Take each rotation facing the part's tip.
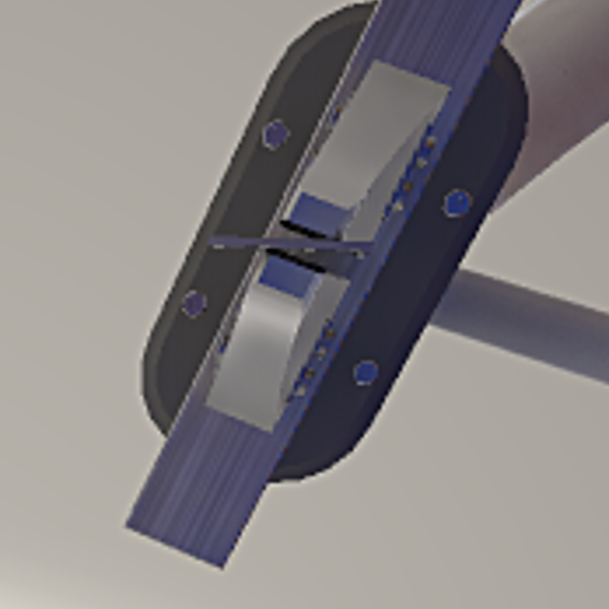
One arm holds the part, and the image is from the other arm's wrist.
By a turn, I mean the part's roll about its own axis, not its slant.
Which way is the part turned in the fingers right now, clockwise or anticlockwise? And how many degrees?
Anticlockwise, 18 deg
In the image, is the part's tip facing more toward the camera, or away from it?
Toward
